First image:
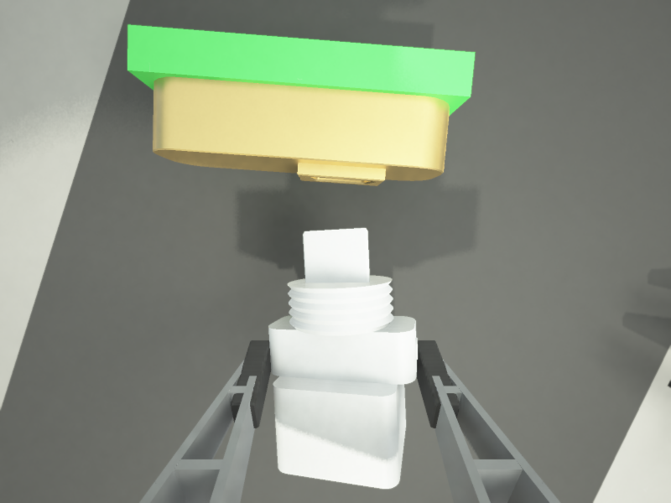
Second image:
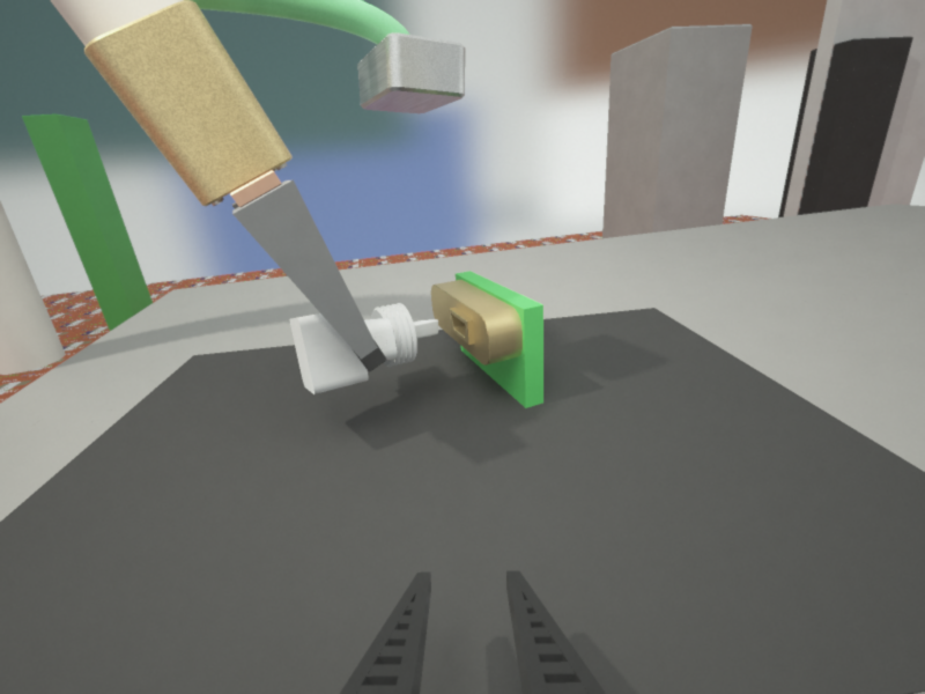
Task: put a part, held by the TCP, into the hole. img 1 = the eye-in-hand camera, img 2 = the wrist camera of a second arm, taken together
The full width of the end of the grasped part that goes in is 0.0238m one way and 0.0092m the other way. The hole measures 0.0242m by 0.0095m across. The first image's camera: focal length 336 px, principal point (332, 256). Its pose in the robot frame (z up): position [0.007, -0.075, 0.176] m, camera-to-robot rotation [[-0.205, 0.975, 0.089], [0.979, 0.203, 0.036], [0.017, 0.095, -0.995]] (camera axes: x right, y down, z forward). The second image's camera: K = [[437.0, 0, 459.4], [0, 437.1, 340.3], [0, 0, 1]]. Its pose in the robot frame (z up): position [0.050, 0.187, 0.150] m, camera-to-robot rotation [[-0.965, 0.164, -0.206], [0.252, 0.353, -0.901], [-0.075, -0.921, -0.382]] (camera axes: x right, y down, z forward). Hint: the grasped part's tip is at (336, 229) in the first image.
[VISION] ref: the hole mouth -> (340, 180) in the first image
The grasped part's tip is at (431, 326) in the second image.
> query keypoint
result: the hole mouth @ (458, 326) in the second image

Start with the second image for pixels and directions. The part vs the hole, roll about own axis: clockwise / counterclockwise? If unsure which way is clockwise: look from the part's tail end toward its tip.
counterclockwise
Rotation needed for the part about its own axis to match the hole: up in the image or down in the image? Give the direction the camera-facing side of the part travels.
down
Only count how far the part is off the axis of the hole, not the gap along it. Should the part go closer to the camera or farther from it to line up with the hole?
Farther
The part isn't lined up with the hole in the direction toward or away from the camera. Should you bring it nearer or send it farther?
Farther
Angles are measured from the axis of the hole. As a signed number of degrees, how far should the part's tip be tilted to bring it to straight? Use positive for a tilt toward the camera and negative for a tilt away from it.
+7°
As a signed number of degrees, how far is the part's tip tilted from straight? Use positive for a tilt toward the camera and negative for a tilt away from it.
-7°
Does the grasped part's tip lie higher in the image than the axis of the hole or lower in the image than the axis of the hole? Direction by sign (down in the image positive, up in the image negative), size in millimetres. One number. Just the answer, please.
-3.1
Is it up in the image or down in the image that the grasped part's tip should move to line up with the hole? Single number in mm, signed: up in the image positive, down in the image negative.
-3.1
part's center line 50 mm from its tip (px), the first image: (343, 363)
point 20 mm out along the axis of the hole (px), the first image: (336, 234)
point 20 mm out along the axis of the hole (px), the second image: (429, 332)
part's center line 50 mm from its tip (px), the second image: (354, 343)
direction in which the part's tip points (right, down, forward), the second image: [0.87, -0.21, 0.44]
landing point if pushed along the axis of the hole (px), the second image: (457, 321)
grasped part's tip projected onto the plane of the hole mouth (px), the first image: (340, 179)
